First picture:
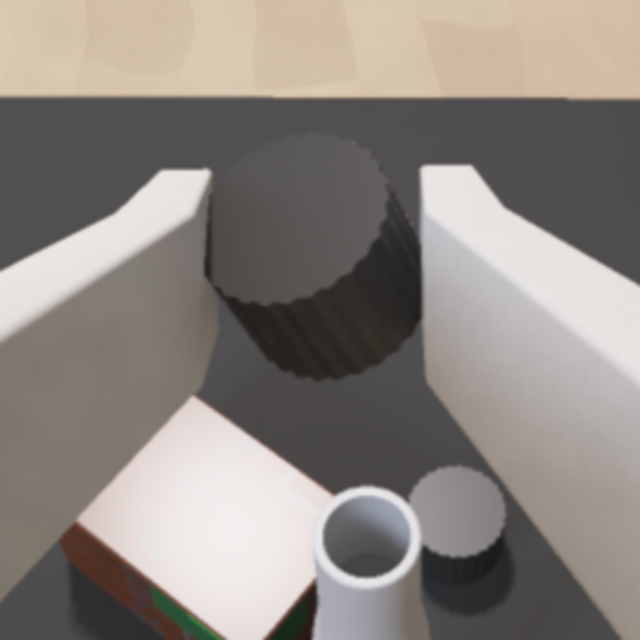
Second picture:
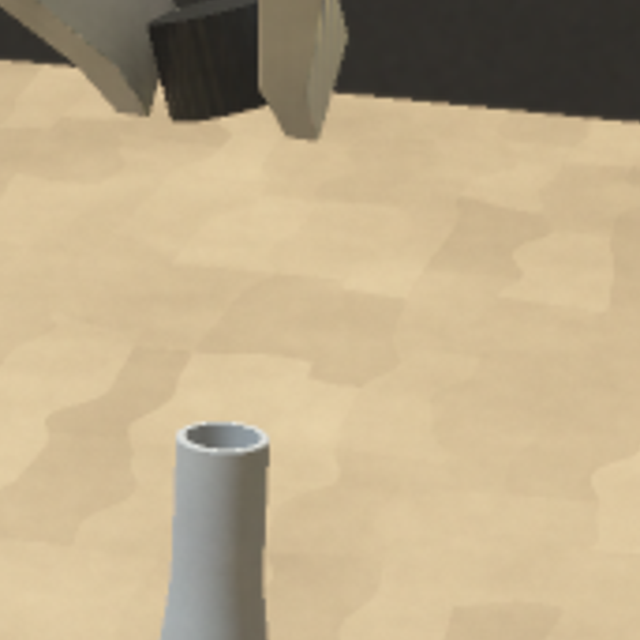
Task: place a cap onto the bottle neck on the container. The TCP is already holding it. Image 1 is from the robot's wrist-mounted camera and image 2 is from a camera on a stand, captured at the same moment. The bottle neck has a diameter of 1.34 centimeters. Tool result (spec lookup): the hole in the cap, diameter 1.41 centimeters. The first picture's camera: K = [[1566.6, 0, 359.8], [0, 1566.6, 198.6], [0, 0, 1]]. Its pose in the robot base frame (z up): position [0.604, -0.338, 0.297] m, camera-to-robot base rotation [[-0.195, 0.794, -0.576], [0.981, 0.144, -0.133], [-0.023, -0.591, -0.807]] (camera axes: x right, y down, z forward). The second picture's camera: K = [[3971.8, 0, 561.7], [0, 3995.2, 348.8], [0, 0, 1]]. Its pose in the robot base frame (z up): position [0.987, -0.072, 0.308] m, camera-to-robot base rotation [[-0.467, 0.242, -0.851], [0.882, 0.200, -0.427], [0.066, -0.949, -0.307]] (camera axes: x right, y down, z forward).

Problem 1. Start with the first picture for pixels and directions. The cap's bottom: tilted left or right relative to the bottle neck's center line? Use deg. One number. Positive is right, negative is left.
17
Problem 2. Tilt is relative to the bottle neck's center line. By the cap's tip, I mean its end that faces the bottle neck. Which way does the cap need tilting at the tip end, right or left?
Left
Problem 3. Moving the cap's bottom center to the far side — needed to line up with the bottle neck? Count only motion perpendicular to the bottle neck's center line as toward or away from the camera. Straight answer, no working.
No
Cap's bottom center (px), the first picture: (340, 295)
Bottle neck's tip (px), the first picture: (366, 536)
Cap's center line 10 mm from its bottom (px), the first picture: (305, 240)
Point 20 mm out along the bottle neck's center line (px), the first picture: (363, 462)
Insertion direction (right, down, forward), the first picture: [0.02, 0.59, 0.81]
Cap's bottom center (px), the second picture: (236, 104)
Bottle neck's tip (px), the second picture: (223, 436)
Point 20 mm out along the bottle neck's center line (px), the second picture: (228, 303)
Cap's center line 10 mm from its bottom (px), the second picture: (220, 35)
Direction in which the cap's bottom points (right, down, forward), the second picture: [0.22, 0.95, 0.21]
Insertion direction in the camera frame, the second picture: [-0.07, 0.95, 0.31]
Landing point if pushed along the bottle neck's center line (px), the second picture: (223, 425)
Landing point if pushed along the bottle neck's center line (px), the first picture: (353, 503)
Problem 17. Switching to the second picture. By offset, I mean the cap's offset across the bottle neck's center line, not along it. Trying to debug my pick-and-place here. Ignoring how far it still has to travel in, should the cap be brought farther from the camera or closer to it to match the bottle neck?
Closer
